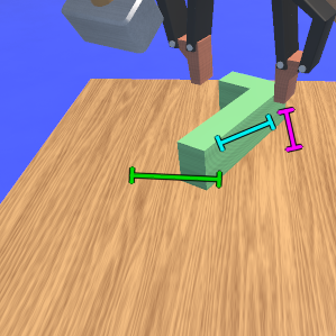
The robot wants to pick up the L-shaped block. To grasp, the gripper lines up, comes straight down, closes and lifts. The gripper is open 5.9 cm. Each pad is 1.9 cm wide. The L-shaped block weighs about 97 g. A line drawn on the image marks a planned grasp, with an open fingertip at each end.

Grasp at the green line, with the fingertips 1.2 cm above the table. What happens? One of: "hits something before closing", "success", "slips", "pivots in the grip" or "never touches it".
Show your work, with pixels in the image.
Open fingertips: (132, 175) and (219, 179)
Way in: clear.
The fingers overlap it by 2.1 cm from their tips.
They meet a corner or a slope.
That's too steep for friction to hold.
Answer: slips
